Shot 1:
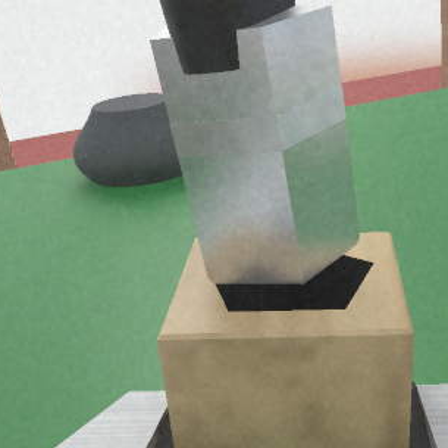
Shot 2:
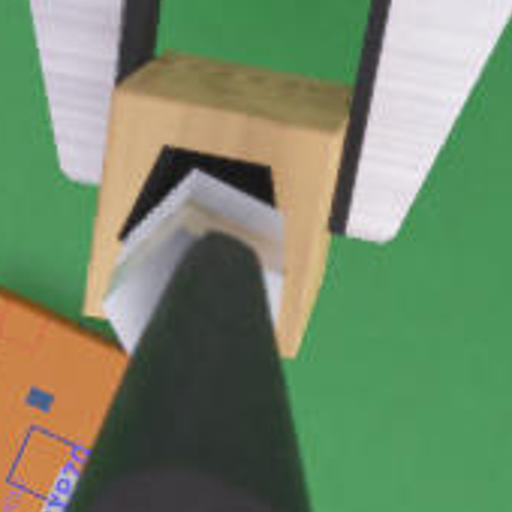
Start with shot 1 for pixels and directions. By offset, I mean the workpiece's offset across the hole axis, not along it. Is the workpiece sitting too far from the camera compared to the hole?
Yes
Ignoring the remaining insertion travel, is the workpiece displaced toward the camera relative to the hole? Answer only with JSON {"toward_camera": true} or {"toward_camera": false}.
{"toward_camera": false}
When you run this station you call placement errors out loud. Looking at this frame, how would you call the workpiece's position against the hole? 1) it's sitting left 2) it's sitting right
1
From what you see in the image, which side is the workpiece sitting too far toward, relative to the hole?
The left
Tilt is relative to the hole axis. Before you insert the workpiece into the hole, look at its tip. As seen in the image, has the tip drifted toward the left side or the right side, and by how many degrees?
The right side, 6.7 degrees
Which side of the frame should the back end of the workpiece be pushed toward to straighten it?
Right
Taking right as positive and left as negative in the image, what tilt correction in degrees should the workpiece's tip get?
-6.7°
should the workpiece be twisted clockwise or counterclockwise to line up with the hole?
counterclockwise
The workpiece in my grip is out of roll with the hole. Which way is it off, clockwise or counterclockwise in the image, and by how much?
Clockwise, by 17.3°.
